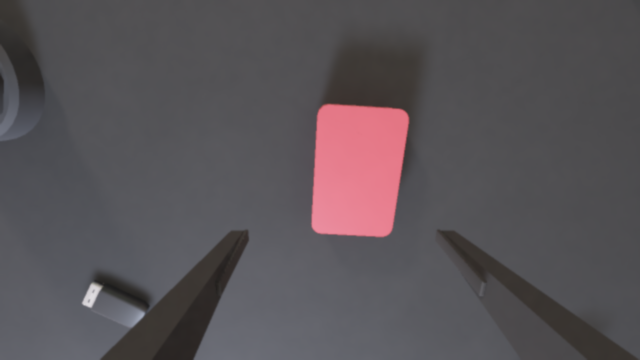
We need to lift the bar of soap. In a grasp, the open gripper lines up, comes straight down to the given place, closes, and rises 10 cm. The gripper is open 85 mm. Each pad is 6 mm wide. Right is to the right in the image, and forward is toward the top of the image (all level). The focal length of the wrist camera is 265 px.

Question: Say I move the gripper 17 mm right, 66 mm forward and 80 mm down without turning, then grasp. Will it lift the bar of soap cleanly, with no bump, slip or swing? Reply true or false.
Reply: false

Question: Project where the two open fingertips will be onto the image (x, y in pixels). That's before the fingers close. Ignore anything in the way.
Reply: (297, 88) and (424, 88)

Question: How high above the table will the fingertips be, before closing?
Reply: 10 mm

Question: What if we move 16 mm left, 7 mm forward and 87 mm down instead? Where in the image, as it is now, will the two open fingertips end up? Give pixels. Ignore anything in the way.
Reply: (256, 169) and (367, 169)

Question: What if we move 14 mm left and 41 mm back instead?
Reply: (228, 307) and (397, 307)

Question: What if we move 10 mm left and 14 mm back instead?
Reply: (229, 261) and (409, 261)

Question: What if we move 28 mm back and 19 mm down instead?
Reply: (261, 262) and (414, 262)

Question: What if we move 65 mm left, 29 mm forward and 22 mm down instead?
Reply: (125, 161) and (294, 161)

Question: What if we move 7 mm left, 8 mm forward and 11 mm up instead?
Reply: (223, 231) and (432, 231)

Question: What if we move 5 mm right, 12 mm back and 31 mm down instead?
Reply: (272, 227) and (419, 227)

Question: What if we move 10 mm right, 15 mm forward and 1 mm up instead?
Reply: (267, 204) and (463, 204)
